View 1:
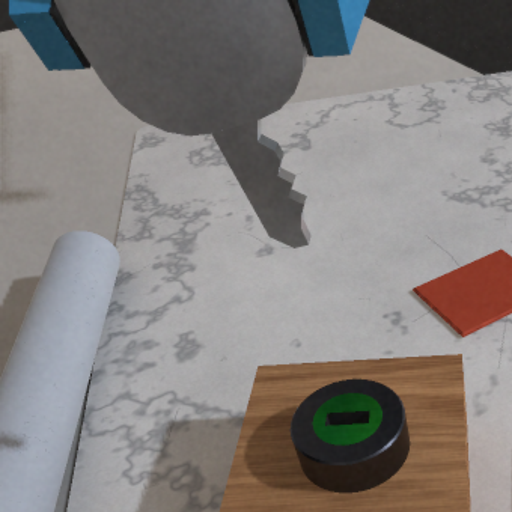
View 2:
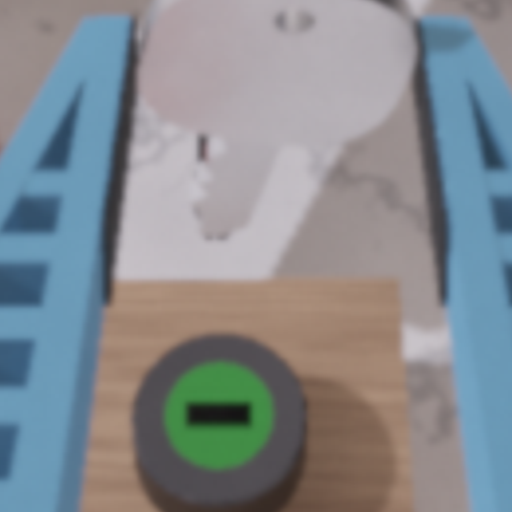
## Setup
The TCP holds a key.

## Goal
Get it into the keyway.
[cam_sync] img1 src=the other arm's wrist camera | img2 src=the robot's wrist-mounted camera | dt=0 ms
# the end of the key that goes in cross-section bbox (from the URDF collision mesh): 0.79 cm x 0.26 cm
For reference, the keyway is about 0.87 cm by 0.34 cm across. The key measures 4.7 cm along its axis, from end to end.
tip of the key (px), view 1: [302, 242]
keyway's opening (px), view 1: [347, 418]
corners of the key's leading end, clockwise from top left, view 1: [297, 239], [311, 235], [308, 244], [294, 248]
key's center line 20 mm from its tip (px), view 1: [240, 123]
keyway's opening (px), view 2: [219, 414]
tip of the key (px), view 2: [208, 225]
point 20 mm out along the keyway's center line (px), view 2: [215, 336]
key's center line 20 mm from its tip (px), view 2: [246, 128]
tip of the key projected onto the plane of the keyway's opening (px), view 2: [217, 406]
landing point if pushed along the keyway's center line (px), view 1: [348, 422]

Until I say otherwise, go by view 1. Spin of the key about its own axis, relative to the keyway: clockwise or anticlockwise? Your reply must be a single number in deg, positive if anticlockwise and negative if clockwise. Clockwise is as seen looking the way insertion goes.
0

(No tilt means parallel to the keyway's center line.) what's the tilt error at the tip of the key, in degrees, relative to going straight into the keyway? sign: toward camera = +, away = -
+5°

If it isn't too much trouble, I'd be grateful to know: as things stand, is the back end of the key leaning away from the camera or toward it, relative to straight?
Away
